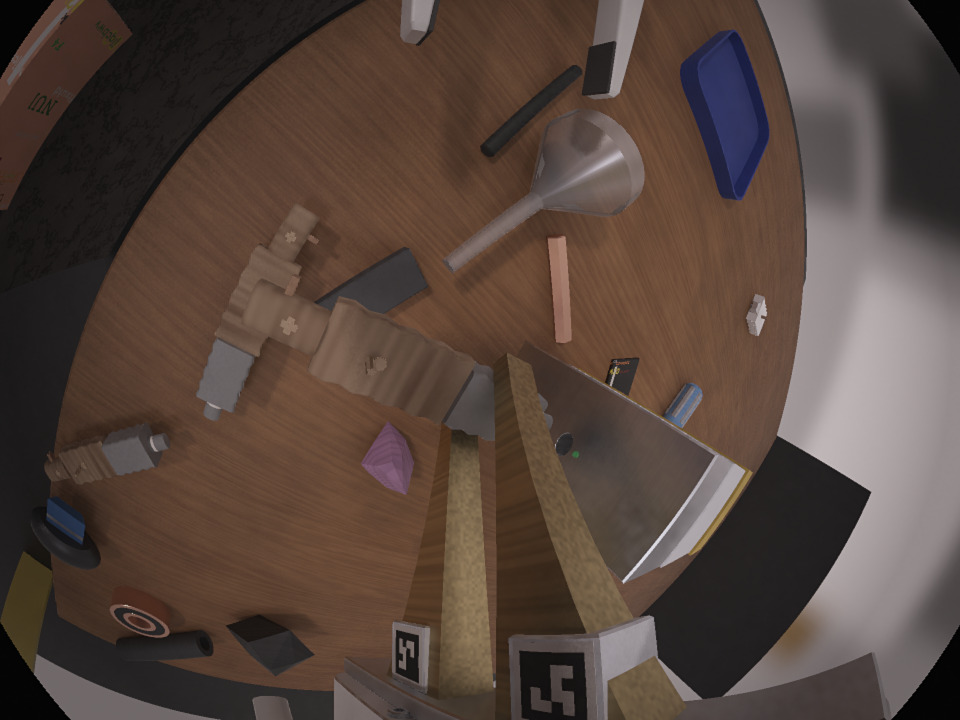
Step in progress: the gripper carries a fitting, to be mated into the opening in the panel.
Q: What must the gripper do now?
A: Swing the fitting's back end 8° toward the viewer, pivoting on its tip. Turn it 4° anticlockwise, as seen from its back end. Move the fitting 4 mm toward the bottom of the picture and 1 mm toward the viewer. Then slide it straight in.
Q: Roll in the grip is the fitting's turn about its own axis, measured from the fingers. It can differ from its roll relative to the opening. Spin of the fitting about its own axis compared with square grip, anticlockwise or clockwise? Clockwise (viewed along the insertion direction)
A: anticlockwise
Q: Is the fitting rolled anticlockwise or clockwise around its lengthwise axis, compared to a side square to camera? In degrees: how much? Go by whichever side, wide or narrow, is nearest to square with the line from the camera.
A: 19° clockwise
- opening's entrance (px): [563, 444]
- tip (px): [545, 425]
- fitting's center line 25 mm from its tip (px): [477, 399]
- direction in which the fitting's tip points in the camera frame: [0.80, 0.39, 0.46]
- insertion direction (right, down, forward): [0.73, 0.36, 0.58]
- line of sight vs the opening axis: 36°
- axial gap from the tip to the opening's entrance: 11 mm
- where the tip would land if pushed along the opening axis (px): [565, 432]
